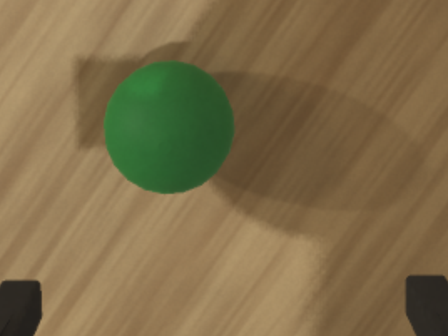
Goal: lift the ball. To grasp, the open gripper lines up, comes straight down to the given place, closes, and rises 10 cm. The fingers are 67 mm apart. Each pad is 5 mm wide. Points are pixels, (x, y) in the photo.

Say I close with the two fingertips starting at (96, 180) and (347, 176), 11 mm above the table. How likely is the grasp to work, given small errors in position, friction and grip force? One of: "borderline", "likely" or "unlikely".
unlikely
